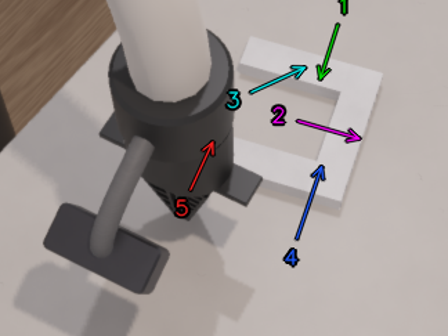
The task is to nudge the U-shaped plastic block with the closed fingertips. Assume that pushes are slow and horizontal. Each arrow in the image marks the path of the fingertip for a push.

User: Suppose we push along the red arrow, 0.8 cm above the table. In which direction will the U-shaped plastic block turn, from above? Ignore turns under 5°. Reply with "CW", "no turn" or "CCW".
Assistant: CW

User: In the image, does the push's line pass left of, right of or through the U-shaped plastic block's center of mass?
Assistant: Left of it

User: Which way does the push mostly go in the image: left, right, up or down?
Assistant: up

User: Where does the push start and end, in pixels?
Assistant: From (190, 190) to (212, 142)
